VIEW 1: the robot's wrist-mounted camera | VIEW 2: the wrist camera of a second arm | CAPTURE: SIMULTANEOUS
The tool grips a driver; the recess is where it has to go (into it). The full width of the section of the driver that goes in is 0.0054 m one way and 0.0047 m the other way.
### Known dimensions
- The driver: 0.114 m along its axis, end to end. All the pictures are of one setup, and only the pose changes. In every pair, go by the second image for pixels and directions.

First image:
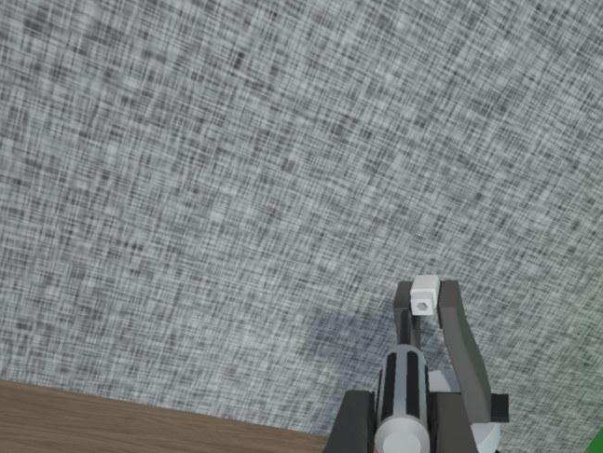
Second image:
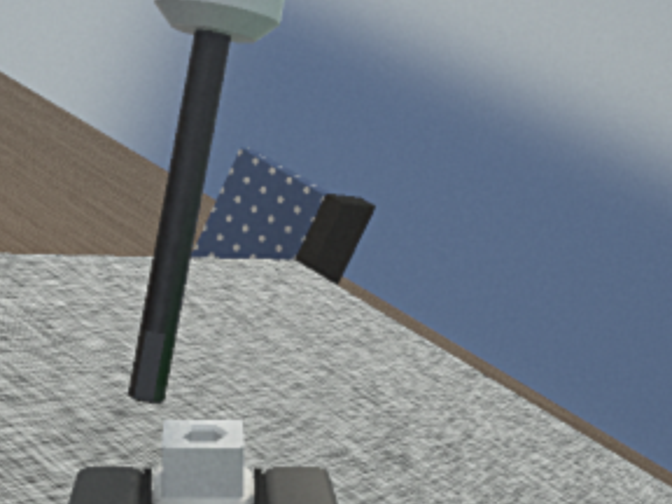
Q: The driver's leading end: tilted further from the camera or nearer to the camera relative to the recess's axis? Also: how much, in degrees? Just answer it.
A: Nearer, 11°
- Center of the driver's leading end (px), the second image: (145, 400)

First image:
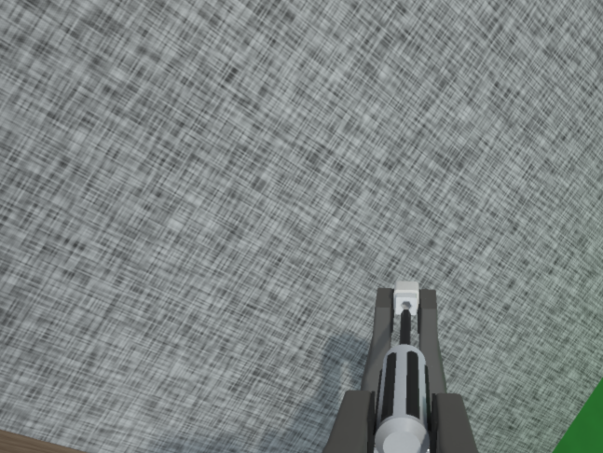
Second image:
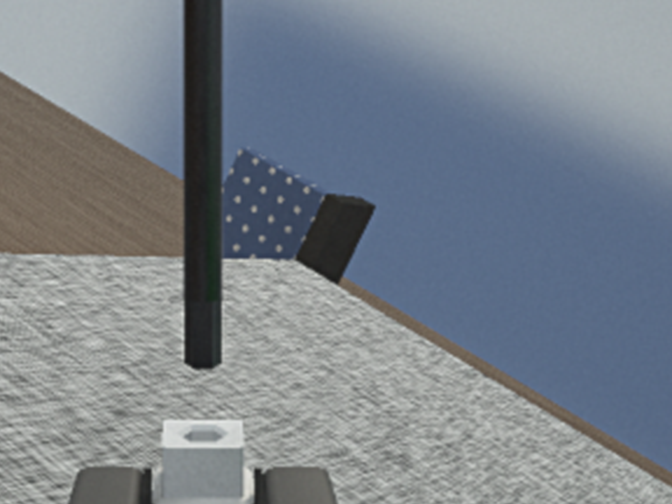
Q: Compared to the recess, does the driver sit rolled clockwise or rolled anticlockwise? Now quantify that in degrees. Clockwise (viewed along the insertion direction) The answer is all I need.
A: 0°
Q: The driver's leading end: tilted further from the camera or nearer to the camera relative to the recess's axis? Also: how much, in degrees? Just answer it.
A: 0°
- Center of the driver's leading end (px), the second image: (203, 365)
